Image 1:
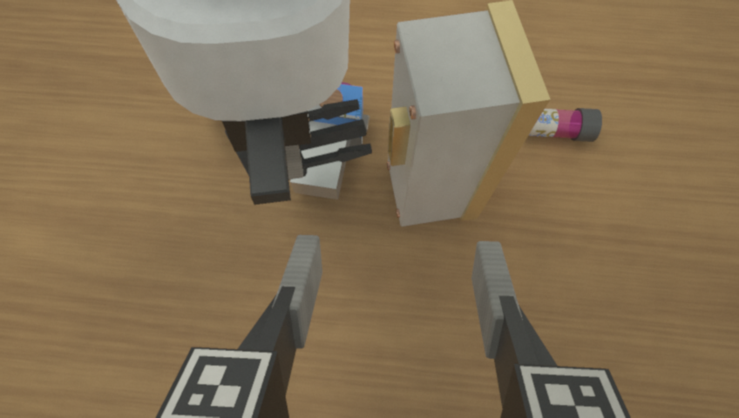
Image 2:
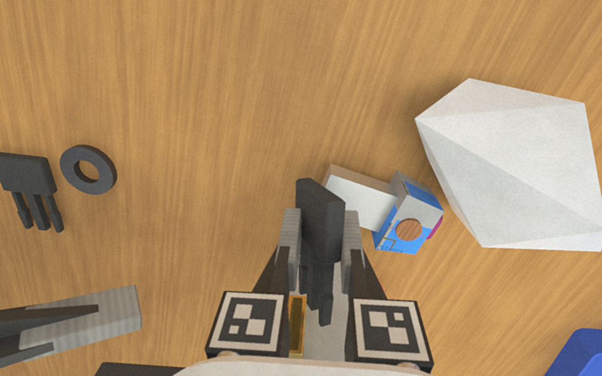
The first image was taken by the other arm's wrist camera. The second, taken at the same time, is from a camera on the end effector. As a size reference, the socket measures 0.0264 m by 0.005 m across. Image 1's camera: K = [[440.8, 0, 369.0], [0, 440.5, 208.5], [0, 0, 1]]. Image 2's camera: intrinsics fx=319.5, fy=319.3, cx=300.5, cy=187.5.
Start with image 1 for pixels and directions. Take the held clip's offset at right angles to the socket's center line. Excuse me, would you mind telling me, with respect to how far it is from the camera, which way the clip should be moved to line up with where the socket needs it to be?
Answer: Nearer the camera
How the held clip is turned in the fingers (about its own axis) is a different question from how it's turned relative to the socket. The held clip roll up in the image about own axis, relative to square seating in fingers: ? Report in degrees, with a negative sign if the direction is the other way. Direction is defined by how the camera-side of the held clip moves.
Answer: 26
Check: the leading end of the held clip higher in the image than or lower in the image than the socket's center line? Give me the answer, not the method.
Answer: Higher
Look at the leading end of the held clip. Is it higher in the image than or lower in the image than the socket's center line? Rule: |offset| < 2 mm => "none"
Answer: Higher
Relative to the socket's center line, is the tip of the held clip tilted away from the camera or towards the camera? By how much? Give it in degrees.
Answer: 9 degrees towards
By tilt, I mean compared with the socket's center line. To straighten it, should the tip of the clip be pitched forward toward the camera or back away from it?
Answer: The tip should be pitched back away from the camera.
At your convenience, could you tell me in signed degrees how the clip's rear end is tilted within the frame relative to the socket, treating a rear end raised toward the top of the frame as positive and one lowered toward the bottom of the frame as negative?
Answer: -5°
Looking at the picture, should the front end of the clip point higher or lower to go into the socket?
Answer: lower
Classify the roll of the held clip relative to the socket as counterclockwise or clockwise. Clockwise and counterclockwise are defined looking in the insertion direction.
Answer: Counterclockwise
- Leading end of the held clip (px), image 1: [365, 127]
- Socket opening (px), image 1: [390, 139]
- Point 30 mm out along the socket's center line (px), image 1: [313, 150]
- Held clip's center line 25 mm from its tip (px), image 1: [304, 141]
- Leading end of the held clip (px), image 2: [313, 306]
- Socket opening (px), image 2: [295, 321]
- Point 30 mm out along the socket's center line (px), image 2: [294, 268]
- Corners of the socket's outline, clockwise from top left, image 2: [292, 297], [302, 297], [298, 350], [285, 349]
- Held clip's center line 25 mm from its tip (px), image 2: [315, 253]
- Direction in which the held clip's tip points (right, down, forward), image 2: [-0.02, 0.95, 0.31]
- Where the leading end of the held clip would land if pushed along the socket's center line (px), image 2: [313, 320]
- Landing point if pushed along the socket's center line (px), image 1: [386, 124]
